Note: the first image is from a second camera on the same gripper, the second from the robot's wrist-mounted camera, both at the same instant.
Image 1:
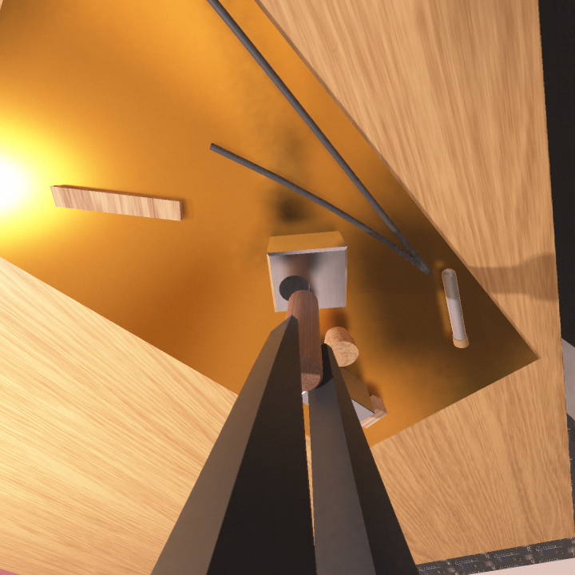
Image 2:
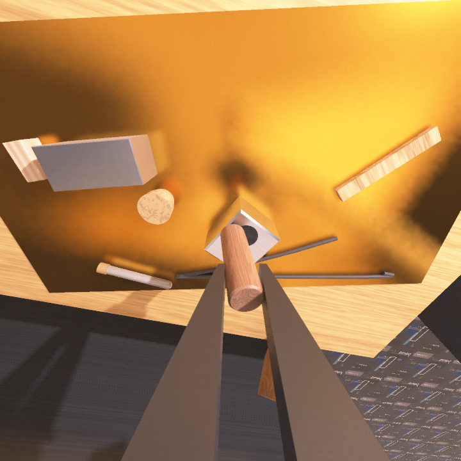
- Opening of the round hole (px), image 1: (294, 289)
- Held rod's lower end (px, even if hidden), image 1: (303, 302)
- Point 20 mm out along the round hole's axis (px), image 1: (295, 304)
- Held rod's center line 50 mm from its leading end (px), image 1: (301, 344)
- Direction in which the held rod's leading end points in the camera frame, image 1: [0.07, -0.39, 0.92]
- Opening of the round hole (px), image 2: (245, 236)
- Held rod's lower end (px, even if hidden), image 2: (232, 234)
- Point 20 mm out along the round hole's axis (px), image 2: (247, 248)
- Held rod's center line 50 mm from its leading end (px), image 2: (240, 272)
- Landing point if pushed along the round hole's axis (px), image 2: (232, 233)
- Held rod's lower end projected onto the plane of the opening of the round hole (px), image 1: (303, 301)
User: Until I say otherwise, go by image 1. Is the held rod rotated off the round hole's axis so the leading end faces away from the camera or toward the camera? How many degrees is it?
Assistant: Away, 6°
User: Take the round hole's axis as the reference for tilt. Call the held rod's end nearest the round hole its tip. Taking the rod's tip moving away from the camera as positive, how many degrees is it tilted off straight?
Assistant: 6°
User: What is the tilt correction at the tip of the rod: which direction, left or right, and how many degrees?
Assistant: Left, 4°
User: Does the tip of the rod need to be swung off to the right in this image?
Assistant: No.
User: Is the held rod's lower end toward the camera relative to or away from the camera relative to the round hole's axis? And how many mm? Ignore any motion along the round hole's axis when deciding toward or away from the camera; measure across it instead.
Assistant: Away, 11 mm
